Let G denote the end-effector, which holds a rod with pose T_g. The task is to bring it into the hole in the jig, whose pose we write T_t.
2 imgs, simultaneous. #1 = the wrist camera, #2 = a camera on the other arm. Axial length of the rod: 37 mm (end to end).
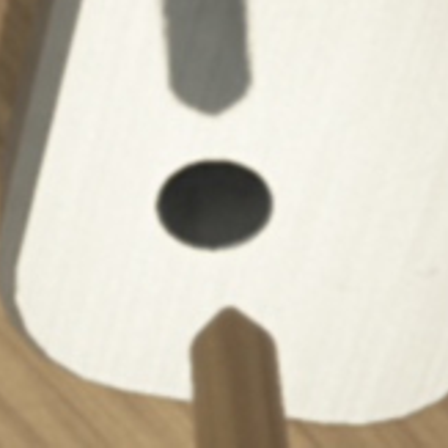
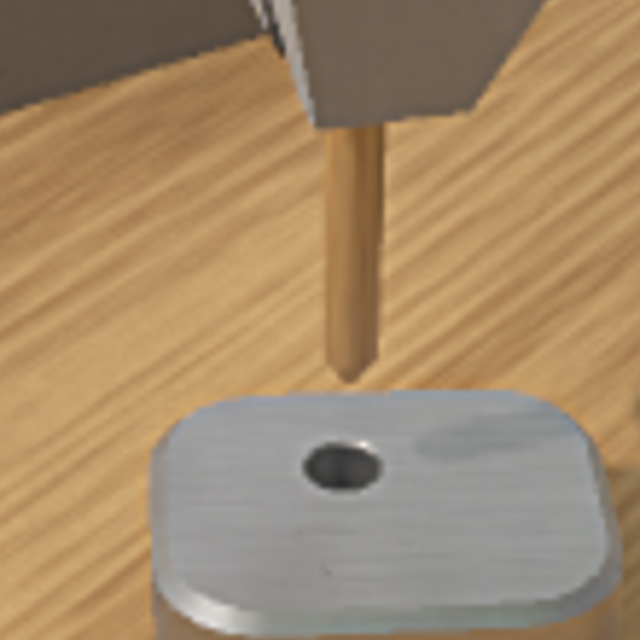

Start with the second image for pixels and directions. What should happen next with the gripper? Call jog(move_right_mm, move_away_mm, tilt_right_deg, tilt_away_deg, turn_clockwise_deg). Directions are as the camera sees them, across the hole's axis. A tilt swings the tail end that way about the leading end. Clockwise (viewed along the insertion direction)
jog(-0.4, 0.1, 0, 0, 0)
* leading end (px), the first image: (229, 313)
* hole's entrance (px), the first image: (214, 205)
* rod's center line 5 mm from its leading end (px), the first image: (236, 382)
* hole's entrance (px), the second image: (343, 465)
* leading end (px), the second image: (349, 380)
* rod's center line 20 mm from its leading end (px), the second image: (354, 172)
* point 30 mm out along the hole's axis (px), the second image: (350, 161)
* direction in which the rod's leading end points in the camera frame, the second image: [-0.04, 0.78, 0.62]
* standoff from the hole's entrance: 9.1 mm
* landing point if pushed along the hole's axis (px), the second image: (347, 467)
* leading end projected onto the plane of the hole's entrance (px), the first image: (218, 201)

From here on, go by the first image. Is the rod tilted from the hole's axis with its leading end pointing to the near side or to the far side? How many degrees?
0 degrees

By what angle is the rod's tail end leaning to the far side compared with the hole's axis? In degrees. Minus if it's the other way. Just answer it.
0

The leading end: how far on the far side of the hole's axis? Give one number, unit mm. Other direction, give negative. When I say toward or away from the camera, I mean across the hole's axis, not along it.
-0.3
